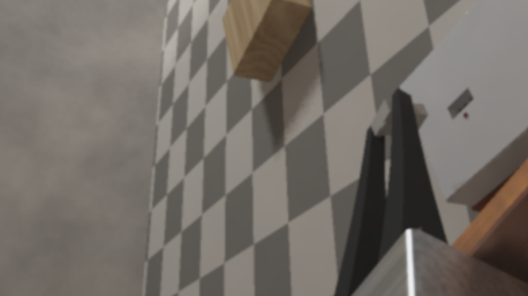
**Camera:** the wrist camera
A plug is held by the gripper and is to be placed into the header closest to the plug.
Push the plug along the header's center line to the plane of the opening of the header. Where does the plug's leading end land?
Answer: (444, 126)

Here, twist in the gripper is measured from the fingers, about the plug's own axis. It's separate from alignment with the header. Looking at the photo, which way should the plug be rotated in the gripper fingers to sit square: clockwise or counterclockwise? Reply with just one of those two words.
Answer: counterclockwise

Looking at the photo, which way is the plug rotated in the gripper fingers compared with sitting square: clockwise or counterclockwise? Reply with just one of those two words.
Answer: clockwise

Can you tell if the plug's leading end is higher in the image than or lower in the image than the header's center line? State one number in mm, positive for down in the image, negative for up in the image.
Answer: +10.3

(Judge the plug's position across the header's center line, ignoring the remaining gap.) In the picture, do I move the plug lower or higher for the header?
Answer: Move it higher in the picture.

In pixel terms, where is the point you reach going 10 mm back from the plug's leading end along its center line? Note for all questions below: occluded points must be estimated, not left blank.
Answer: (396, 119)

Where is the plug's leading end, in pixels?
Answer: (419, 120)

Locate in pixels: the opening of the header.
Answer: (460, 103)

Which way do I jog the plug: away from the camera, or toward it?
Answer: toward

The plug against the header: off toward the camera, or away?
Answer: away

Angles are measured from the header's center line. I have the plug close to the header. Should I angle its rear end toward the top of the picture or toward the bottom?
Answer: Top

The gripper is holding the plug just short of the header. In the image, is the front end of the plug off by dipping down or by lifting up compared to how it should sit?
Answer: up

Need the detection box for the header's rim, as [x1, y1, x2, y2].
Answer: [447, 87, 474, 119]

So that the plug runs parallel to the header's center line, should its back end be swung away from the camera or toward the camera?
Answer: Toward

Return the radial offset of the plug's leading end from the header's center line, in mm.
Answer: 11.5
